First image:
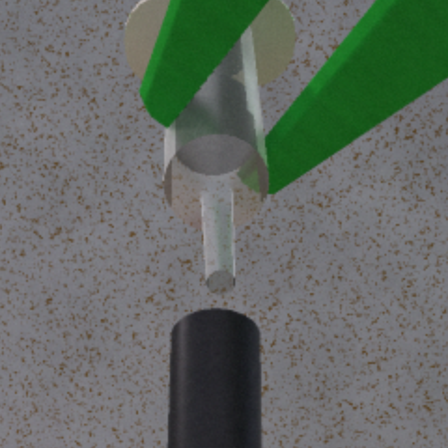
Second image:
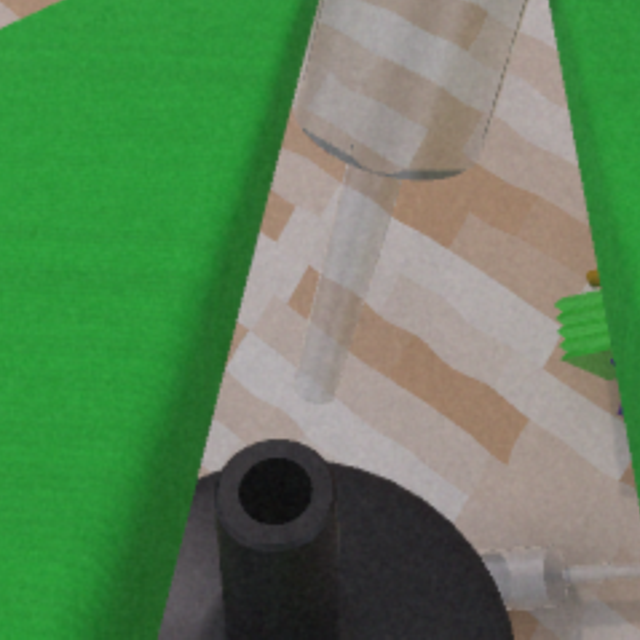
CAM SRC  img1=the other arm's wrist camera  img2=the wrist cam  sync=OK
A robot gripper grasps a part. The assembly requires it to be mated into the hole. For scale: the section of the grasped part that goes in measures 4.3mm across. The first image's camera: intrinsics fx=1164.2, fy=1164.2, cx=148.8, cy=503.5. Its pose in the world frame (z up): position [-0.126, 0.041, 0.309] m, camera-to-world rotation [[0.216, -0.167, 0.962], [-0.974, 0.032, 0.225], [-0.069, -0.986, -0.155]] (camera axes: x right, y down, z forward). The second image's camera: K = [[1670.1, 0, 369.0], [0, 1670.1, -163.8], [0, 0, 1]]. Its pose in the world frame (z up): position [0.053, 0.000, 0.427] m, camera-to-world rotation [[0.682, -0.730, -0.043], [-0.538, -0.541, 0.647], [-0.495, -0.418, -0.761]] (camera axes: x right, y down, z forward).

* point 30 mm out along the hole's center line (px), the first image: (217, 138)
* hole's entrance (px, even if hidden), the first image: (215, 333)
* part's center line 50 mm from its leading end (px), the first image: (212, 105)
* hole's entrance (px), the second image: (275, 490)
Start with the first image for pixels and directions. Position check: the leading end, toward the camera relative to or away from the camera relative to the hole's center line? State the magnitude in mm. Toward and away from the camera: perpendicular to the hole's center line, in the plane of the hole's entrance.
away, 3.9 mm
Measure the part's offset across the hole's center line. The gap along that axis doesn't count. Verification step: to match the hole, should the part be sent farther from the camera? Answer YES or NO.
NO
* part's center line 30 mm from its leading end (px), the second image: (405, 59)
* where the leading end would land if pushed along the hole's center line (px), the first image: (220, 354)
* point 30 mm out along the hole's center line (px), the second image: (262, 244)
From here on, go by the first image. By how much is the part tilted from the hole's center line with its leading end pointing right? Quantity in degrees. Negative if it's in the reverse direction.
+2
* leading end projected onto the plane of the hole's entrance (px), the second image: (316, 466)
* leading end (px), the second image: (314, 388)
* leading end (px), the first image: (220, 282)
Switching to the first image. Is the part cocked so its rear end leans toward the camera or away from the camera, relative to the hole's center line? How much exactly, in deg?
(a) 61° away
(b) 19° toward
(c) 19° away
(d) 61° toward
c
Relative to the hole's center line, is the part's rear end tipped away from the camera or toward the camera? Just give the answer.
away
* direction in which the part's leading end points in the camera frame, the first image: [-0.02, 0.67, -0.74]
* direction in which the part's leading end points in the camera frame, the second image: [-0.23, 0.90, 0.37]
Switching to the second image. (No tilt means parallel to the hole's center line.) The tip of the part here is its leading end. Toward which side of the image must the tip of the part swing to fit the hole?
Right
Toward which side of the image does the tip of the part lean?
Left
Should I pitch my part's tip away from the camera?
Yes.
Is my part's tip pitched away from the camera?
No.
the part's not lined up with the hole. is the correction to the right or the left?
to the left
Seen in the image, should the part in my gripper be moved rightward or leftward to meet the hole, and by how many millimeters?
Leftward, 3.4 mm
